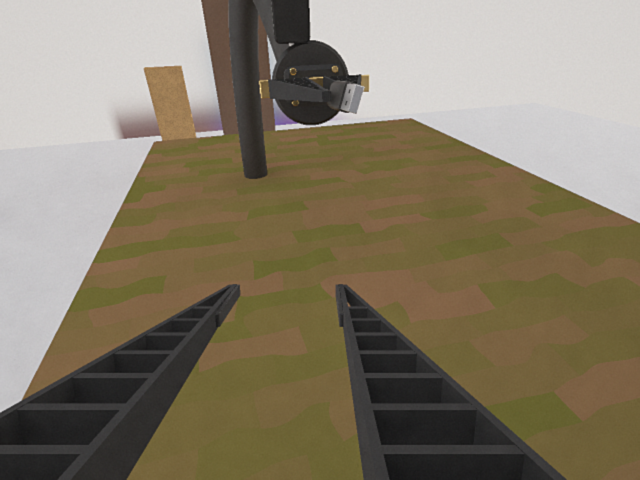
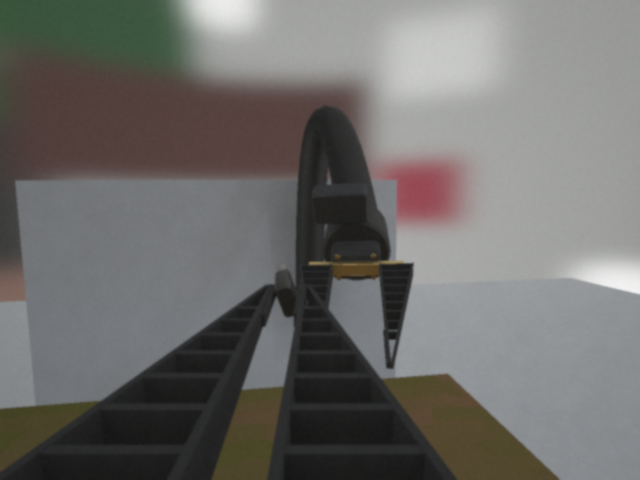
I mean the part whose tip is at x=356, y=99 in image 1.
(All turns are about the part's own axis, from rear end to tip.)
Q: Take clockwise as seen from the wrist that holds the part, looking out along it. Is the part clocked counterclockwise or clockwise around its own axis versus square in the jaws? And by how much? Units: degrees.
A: 19° counterclockwise

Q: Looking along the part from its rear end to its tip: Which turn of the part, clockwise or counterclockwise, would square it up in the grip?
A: clockwise

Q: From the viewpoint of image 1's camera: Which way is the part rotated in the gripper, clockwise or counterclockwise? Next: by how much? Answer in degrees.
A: 19° clockwise
